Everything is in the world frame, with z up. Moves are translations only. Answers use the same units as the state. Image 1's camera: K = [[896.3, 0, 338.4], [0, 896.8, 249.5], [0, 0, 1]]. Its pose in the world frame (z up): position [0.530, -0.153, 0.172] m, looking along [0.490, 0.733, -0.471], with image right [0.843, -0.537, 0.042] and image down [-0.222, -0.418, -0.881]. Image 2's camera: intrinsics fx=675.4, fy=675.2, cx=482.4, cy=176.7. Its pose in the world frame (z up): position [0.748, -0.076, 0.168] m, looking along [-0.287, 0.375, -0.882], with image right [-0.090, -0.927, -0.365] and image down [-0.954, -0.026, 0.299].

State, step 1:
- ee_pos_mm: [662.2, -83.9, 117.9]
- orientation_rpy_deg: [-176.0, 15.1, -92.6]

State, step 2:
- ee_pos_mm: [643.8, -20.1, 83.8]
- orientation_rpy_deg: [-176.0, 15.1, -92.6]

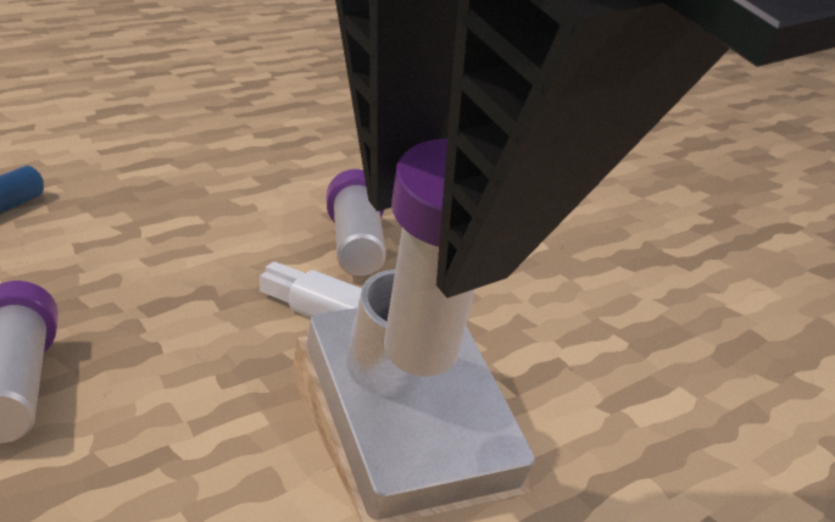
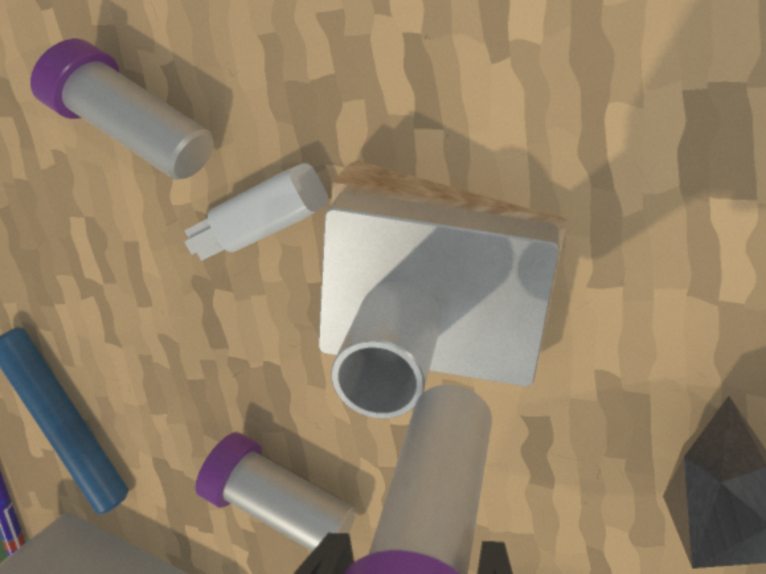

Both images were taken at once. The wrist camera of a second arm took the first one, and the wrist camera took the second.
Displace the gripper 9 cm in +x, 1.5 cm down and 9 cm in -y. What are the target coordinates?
[733.8, -110.1, 68.8]
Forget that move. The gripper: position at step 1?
[662.2, -83.9, 117.9]
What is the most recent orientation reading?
[-176.0, 15.1, -92.6]
